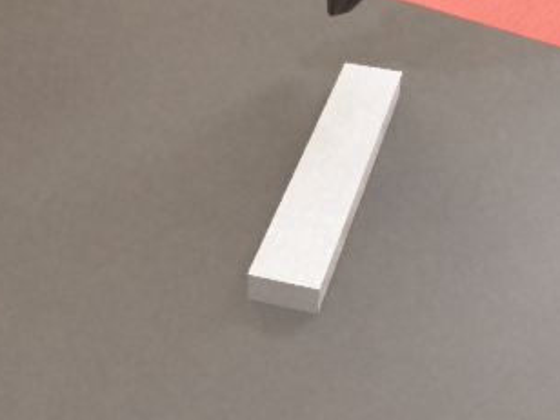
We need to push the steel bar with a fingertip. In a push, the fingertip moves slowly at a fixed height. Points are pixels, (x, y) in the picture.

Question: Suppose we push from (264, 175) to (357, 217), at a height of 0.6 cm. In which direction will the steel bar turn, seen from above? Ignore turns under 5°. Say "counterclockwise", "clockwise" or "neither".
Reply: counterclockwise

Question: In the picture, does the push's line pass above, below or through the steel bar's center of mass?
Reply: Below it

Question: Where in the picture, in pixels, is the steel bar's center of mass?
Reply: (333, 173)
